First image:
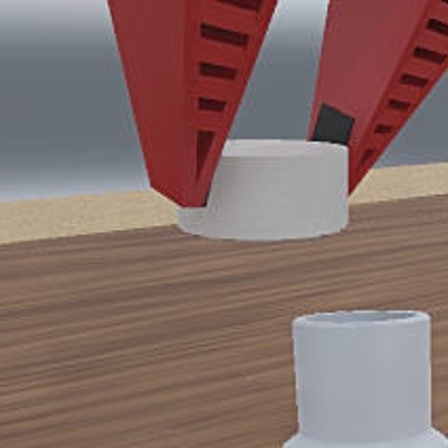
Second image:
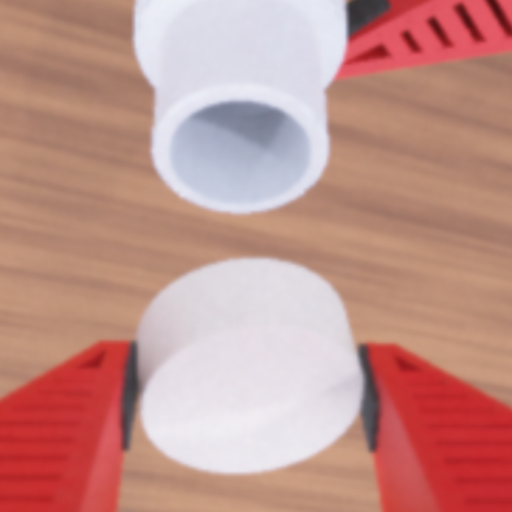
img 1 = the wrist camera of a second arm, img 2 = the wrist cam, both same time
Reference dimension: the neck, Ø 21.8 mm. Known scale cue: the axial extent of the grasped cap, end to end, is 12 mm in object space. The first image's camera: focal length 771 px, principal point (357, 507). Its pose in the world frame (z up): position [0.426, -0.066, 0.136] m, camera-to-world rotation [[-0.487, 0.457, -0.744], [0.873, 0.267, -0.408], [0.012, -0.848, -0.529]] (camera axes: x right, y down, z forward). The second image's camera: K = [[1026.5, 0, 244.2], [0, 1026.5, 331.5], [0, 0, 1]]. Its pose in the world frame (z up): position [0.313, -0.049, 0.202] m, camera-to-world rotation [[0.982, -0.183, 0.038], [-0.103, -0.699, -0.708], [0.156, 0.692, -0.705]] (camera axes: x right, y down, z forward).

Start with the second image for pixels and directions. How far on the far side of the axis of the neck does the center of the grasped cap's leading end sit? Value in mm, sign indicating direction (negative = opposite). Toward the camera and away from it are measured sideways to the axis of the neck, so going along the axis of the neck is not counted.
18.7

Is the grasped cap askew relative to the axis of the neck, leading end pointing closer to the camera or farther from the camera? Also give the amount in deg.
Farther, 8°

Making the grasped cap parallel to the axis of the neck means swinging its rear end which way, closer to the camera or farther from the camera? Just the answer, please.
Farther

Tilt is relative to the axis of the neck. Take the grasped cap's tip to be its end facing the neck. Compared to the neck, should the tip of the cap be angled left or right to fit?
Right.

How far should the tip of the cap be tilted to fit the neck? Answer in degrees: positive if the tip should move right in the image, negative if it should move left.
+7°
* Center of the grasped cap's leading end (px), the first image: (263, 225)
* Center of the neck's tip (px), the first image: (360, 316)
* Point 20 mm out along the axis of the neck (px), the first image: (355, 179)
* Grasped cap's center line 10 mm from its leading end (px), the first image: (260, 159)
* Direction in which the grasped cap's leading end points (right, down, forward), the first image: [-0.01, 0.87, 0.50]
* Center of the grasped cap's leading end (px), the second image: (241, 336)
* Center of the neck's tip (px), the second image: (240, 154)
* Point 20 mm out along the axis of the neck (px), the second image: (240, 280)
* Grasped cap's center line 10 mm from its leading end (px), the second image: (251, 393)
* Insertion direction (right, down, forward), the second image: [0.00, -0.81, 0.59]
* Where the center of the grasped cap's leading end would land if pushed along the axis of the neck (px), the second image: (241, 252)
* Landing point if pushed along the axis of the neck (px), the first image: (270, 314)

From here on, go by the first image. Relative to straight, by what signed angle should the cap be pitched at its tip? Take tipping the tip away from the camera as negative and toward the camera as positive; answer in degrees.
+11°

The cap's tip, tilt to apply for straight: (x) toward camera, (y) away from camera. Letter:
x

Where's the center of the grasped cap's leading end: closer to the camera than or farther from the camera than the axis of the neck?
Farther

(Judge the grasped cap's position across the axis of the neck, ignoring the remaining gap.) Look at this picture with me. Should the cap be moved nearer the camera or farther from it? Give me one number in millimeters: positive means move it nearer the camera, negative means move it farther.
+11.4 mm
